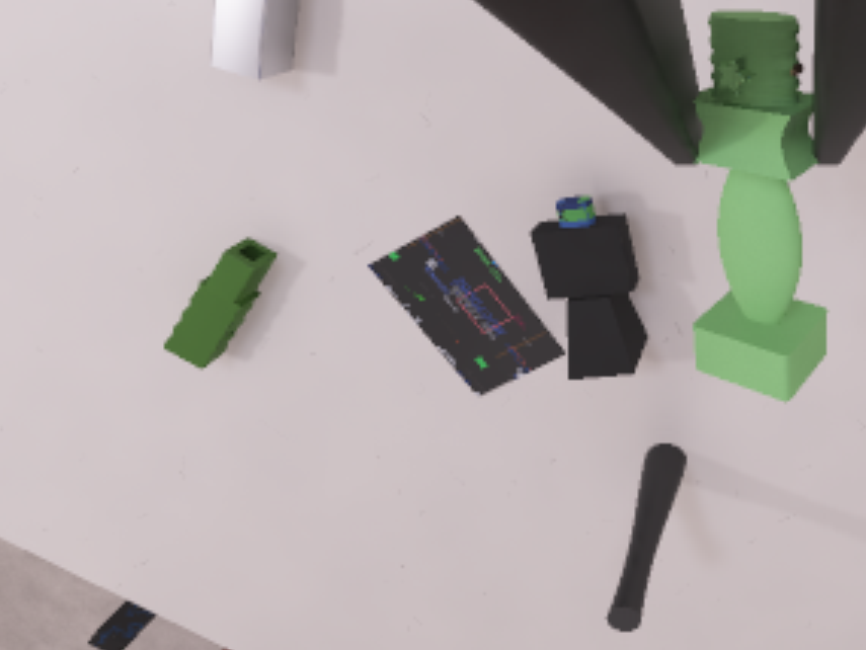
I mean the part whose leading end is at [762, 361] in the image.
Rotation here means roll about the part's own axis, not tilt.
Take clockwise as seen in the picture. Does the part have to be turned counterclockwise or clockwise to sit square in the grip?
Counterclockwise
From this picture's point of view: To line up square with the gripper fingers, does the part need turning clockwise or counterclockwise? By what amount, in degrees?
Counterclockwise, 27.2°
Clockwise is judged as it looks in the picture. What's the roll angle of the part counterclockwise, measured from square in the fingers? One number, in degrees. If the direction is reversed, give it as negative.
-27.2
